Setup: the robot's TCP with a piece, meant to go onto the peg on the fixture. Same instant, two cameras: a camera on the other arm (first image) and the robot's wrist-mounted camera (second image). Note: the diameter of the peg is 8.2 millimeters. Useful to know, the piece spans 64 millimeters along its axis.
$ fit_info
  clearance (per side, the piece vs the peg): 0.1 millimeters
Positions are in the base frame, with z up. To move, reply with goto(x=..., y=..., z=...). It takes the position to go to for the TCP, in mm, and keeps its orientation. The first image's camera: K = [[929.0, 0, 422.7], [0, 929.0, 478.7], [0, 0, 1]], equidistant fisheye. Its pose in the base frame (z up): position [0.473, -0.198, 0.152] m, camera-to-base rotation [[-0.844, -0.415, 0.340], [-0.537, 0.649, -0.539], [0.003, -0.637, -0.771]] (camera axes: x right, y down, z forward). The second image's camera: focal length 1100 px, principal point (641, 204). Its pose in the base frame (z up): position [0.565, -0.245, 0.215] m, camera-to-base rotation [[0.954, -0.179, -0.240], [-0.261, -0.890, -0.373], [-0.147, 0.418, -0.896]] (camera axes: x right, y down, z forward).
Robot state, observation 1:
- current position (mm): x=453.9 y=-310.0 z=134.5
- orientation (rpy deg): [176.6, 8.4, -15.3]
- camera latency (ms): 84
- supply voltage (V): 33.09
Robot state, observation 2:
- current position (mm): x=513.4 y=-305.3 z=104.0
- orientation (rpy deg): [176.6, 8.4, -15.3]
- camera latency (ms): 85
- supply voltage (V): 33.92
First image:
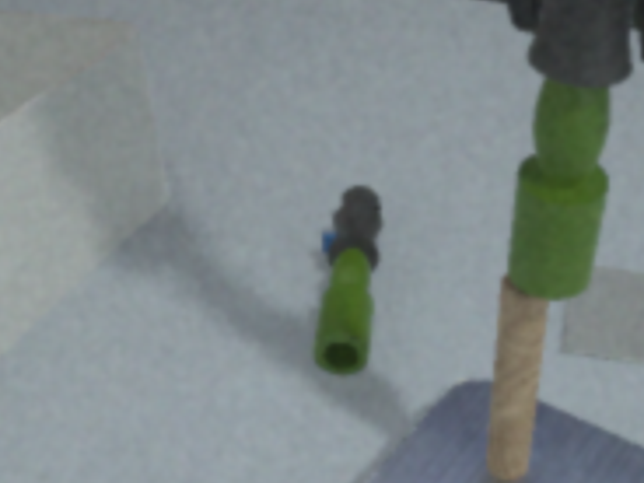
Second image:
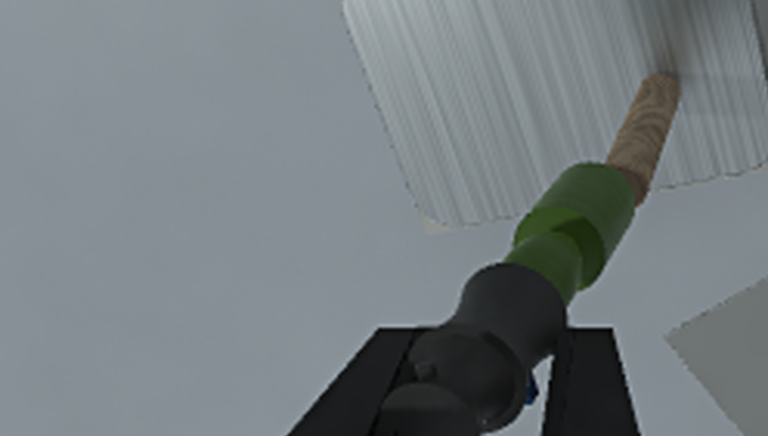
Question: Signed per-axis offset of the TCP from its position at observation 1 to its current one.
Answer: x=59.5 y=4.7 z=-30.5
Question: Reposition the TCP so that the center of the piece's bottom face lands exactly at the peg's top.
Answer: goto(x=517.2, y=-305.4, z=100.4)
